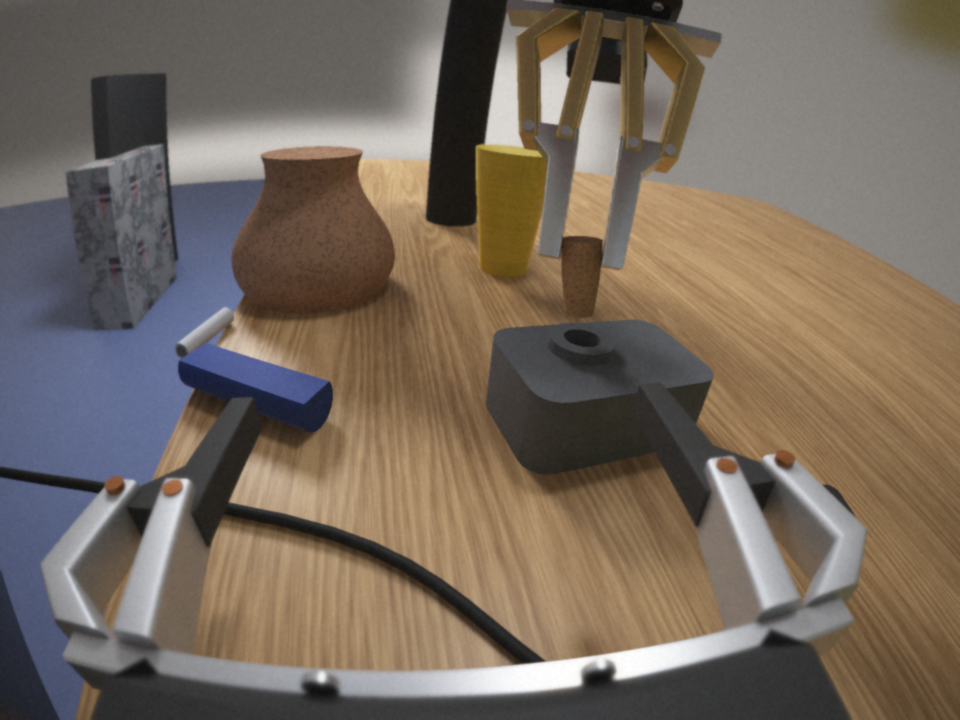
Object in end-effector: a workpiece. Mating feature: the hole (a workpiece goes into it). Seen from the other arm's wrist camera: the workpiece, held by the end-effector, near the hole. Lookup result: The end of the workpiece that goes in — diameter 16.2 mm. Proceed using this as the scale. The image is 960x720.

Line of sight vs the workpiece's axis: 72 degrees
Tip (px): [579, 313]
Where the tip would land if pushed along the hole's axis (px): [574, 336]

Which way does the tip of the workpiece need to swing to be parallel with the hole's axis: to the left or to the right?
Left
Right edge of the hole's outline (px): [600, 341]

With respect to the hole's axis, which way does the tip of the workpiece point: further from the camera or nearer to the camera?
Nearer

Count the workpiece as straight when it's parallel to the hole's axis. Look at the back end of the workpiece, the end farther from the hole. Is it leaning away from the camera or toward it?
Away
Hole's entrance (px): [582, 337]
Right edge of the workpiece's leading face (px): [593, 314]
